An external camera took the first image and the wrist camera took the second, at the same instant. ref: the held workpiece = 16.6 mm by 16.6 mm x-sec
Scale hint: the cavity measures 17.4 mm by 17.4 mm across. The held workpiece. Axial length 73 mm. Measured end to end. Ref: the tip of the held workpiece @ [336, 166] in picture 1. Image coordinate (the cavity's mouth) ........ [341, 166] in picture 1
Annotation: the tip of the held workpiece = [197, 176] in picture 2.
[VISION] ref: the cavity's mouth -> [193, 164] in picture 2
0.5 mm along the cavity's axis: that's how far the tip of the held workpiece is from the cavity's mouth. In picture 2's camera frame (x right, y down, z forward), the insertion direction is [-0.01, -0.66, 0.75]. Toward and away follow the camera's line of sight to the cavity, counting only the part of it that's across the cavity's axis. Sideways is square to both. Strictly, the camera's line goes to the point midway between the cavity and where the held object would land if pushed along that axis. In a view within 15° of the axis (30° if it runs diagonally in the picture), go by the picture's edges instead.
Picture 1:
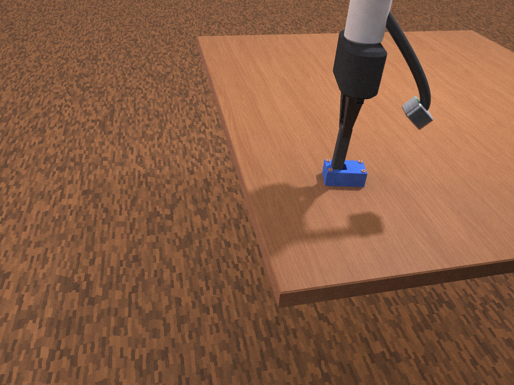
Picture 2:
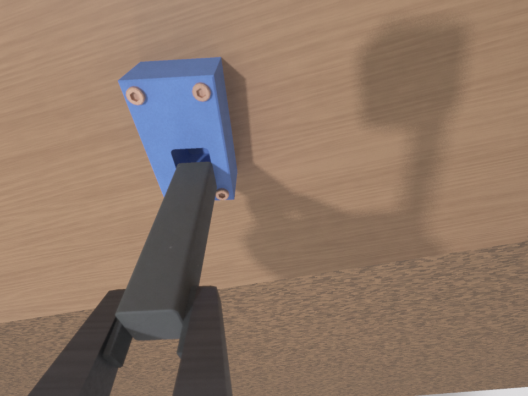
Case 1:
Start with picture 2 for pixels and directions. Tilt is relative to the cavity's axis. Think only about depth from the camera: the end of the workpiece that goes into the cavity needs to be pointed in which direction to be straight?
Toward the camera
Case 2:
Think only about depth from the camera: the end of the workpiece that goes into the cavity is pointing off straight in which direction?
Away from the camera
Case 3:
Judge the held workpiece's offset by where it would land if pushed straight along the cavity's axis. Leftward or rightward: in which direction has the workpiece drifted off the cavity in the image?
Rightward
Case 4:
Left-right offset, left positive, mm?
-4 mm
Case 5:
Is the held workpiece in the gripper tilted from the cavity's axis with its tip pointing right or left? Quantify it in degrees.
0°
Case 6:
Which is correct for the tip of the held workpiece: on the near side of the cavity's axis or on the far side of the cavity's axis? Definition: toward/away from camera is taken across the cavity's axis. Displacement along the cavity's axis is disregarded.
Far side
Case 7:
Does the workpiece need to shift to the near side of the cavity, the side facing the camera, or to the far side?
near
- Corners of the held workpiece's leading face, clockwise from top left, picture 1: [331, 163], [341, 163], [342, 170], [332, 169]
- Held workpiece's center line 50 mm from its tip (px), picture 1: [343, 139]
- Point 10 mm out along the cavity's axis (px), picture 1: [342, 161]
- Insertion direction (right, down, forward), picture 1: [-0.05, 0.79, 0.62]
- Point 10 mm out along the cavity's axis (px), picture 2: [188, 177]
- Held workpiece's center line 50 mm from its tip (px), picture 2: [173, 260]
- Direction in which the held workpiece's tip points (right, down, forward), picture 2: [-0.03, -0.63, 0.77]
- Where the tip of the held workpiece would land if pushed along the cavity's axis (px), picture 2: [198, 176]
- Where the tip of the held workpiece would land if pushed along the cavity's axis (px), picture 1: [336, 166]
